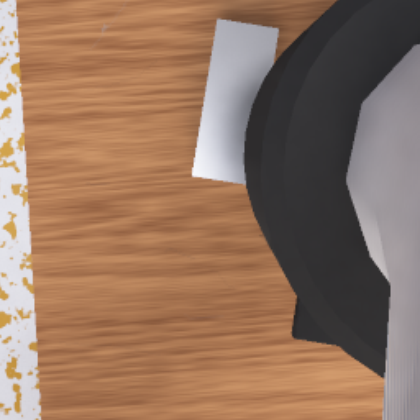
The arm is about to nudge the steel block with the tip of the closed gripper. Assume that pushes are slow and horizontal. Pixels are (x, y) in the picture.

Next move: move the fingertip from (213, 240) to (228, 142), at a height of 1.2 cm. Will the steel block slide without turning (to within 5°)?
Yes.

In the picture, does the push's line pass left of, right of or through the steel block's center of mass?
Through it

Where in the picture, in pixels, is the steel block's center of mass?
(234, 102)

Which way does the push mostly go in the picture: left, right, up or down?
up
